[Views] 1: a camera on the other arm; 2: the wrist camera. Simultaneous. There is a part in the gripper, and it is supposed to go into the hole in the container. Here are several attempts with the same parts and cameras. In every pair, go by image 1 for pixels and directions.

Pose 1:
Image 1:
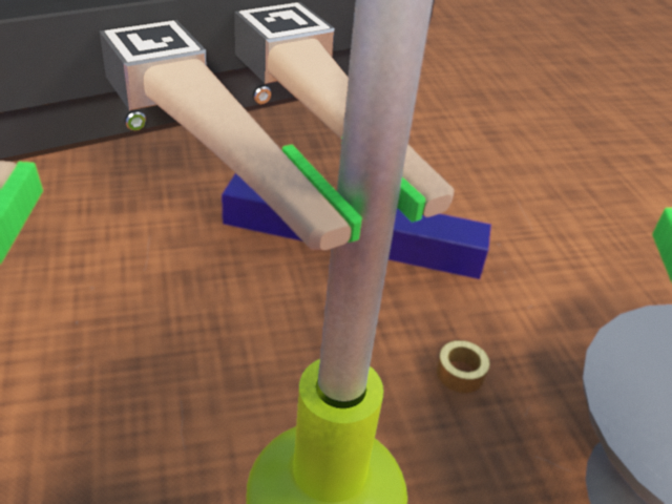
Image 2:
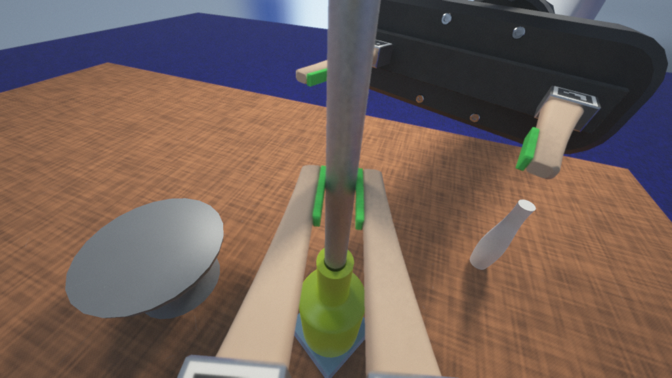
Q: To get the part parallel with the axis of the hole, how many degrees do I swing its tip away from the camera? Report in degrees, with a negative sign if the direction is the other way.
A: 0.0
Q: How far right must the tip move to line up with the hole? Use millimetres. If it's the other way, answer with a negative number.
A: 0.0
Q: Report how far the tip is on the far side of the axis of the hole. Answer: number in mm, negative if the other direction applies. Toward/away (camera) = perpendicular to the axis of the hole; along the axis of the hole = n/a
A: 0.0
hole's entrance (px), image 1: x=341, y=387

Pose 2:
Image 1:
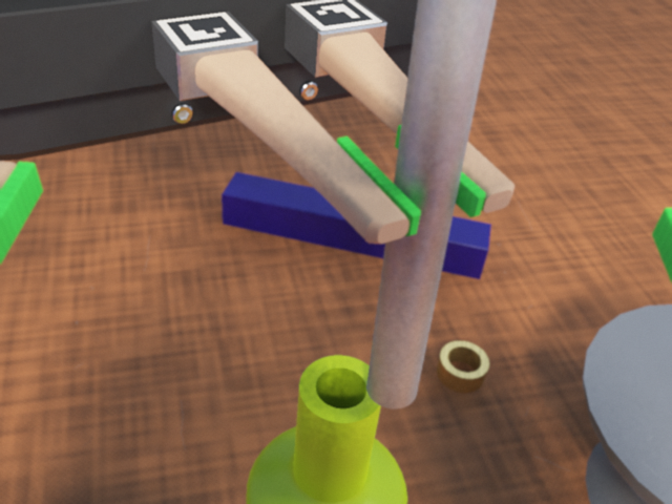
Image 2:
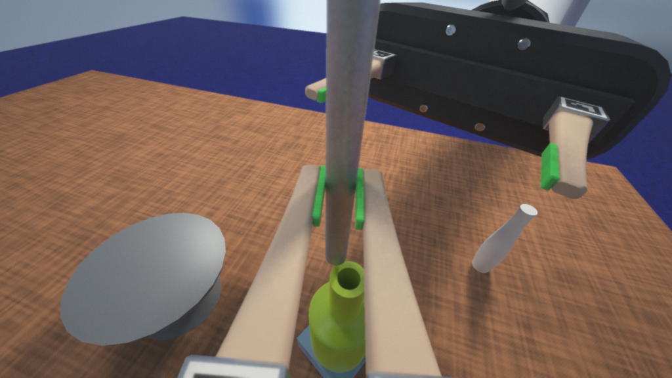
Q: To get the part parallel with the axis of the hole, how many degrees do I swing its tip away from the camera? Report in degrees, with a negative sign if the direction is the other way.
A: 2.1
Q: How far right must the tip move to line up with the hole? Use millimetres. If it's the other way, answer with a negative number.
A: -10.3
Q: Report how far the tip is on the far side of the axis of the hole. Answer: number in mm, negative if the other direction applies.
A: -2.2
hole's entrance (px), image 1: x=341, y=387

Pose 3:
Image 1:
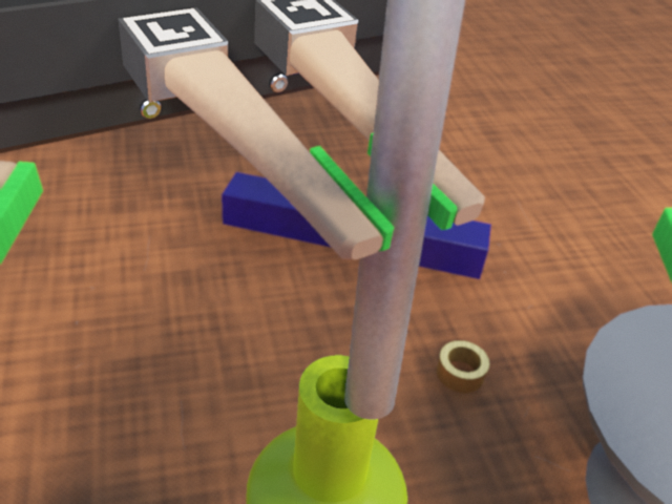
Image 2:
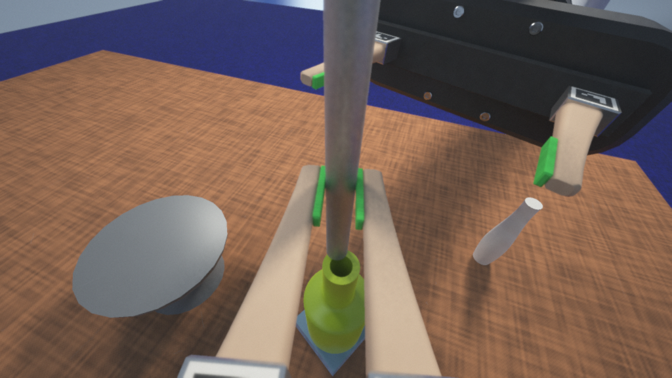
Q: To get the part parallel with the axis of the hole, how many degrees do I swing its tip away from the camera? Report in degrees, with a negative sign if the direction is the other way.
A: 2.5
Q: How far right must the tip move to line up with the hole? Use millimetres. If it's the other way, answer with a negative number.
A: -6.2
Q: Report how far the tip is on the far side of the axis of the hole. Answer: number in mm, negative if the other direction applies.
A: -3.6
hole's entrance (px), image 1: x=341, y=387

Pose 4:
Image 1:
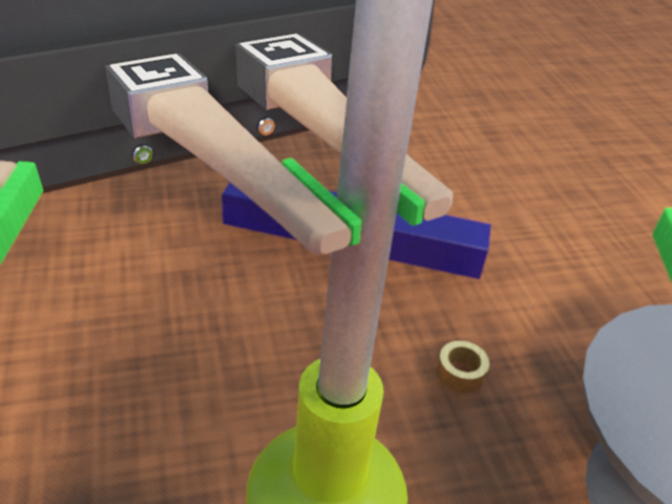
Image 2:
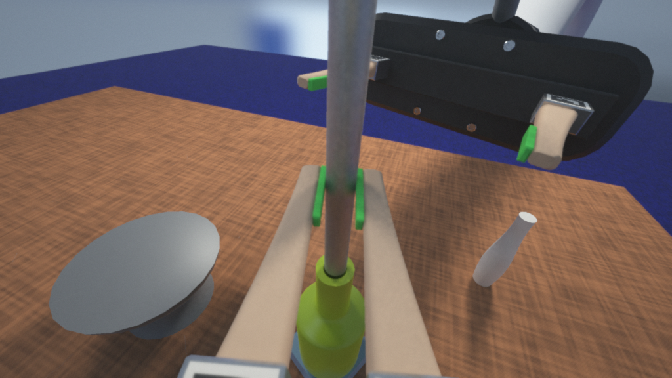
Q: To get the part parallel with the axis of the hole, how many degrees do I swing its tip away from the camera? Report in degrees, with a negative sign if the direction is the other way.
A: 0.6
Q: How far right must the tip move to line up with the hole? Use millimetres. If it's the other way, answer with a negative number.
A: -0.1
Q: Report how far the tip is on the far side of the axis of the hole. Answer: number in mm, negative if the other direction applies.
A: -0.3
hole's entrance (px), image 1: x=341, y=387
